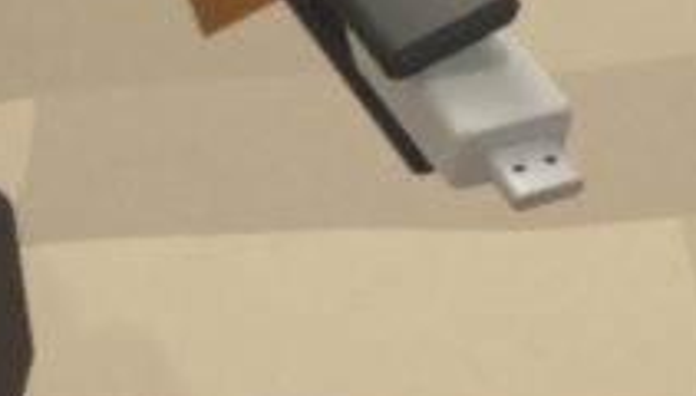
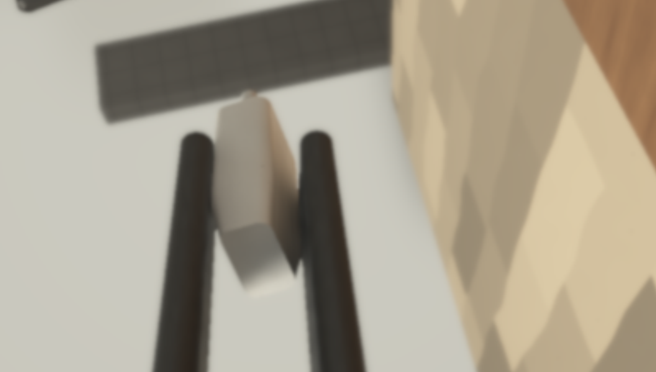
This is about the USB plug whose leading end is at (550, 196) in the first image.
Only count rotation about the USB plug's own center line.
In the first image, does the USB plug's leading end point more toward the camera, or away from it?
Toward
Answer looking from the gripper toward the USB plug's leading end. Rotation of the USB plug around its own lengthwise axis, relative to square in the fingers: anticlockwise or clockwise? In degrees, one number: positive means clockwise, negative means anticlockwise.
-20
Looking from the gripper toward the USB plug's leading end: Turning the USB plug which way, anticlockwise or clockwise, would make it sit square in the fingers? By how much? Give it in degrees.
20 degrees clockwise
